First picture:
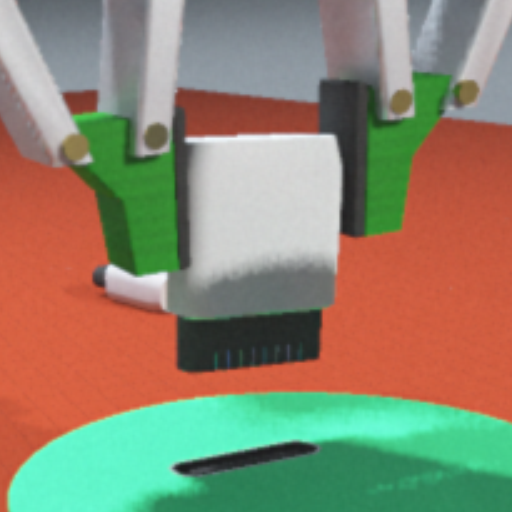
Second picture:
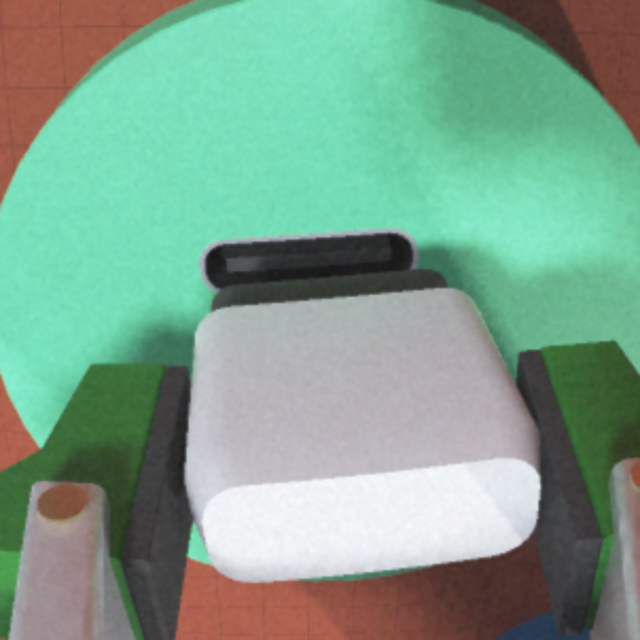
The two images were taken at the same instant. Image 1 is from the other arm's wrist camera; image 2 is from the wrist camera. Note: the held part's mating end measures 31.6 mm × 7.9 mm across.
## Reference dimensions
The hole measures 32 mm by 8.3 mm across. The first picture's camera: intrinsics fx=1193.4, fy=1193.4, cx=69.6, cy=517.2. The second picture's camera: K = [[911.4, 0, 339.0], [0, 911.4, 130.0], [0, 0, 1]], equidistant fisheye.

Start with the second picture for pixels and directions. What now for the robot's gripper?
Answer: Tilt the held part's tail end 2.9° left and 2.2° away from the camera, pivoting on its leading end. Shift the held part 3 mm left and 4 mm away from the camera. Then slide it straight in.
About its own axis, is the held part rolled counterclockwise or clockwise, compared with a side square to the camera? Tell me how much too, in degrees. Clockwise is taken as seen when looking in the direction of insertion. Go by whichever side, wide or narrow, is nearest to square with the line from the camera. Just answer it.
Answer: Clockwise, 6.7°
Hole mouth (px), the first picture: (245, 458)
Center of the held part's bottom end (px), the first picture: (248, 363)
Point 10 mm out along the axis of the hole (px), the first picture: (246, 411)
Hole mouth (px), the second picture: (308, 262)
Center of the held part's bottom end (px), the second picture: (330, 302)
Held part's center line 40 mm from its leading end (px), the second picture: (369, 499)
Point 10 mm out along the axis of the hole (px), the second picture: (310, 295)
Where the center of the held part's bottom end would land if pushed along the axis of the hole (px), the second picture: (325, 239)
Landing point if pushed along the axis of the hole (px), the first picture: (248, 450)
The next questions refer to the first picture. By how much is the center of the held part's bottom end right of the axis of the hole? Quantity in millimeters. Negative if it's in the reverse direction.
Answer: 0
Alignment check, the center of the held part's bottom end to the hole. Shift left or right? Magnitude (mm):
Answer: 0 mm
